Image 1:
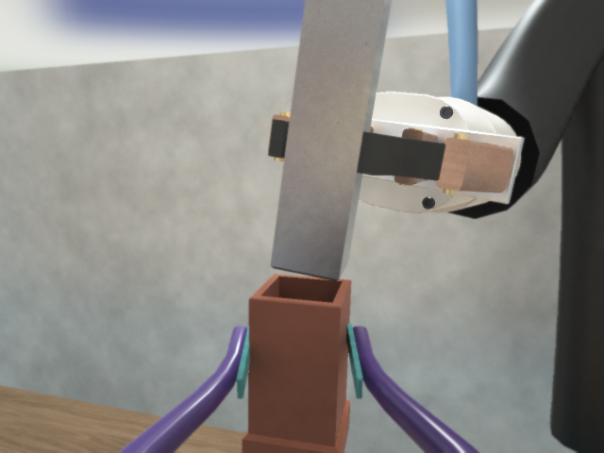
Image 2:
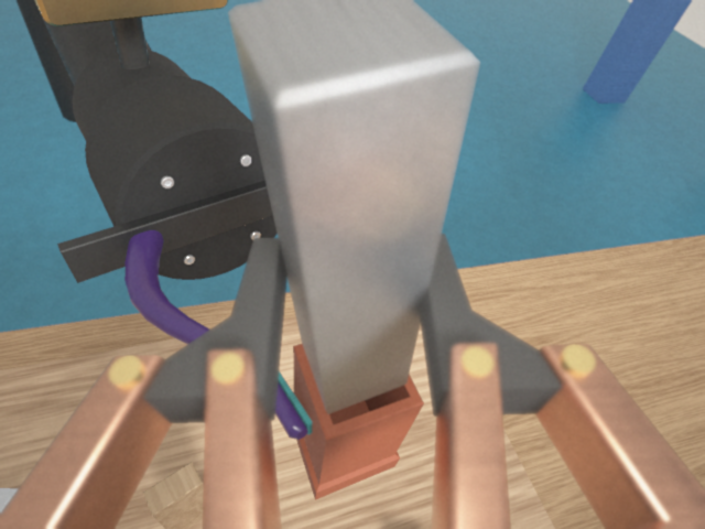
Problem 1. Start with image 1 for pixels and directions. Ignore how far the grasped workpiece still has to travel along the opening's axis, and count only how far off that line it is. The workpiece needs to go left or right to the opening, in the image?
Left
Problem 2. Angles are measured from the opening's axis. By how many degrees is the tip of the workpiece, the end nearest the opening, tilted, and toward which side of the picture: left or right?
7° to the left
